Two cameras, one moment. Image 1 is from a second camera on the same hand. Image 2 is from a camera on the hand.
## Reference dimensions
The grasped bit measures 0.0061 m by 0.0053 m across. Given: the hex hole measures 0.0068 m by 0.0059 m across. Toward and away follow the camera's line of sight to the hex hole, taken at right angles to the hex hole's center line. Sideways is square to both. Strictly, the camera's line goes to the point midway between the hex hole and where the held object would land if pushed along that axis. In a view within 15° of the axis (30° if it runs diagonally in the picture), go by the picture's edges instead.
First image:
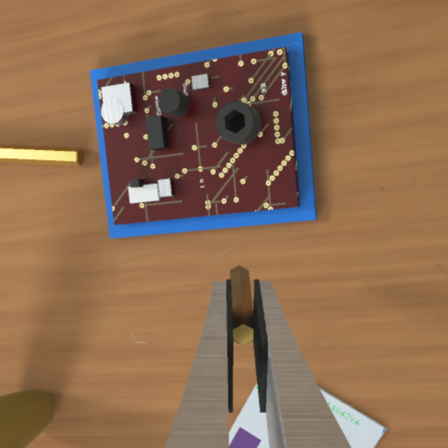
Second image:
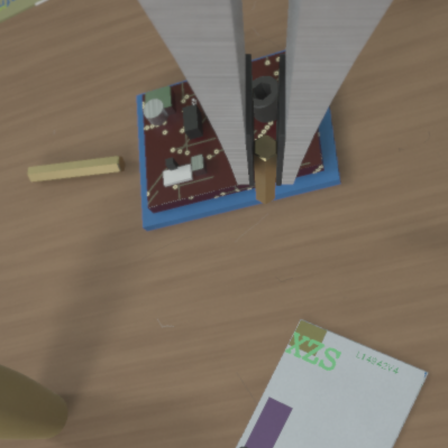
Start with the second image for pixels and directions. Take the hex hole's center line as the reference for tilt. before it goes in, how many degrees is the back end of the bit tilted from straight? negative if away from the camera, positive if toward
+20°
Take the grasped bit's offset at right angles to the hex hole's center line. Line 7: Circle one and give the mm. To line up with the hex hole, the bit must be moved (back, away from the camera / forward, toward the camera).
Back, away from the camera, 41.0 mm
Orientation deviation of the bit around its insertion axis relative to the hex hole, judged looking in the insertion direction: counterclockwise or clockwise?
clockwise
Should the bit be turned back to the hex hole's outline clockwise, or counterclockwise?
counterclockwise
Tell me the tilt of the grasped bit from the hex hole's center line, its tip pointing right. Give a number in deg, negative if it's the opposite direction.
-9
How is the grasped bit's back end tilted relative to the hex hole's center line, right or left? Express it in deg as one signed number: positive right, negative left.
9
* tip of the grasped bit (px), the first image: (239, 275)
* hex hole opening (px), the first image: (234, 121)
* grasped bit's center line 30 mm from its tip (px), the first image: (242, 319)
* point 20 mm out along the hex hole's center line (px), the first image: (213, 112)
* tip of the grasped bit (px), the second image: (265, 194)
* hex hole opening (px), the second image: (261, 91)
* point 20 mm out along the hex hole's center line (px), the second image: (241, 47)
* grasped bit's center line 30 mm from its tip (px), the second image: (265, 159)
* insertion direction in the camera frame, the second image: [0.29, 0.23, 0.93]
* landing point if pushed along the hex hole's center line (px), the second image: (275, 211)
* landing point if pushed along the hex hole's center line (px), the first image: (248, 271)
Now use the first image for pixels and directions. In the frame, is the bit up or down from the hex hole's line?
It's down from the line in the frame.
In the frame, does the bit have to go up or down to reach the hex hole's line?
It has to go up in the frame.
